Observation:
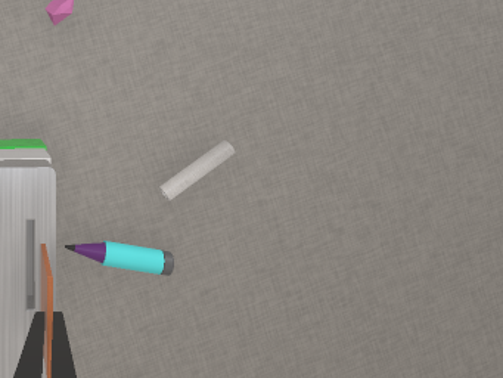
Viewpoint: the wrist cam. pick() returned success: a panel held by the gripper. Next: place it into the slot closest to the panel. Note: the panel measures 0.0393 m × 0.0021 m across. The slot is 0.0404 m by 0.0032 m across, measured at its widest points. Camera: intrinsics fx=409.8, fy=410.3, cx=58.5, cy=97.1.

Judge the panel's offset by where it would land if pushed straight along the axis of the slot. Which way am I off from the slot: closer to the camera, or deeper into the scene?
Deeper into the scene.
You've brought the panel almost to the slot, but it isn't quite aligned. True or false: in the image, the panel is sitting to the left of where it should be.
False
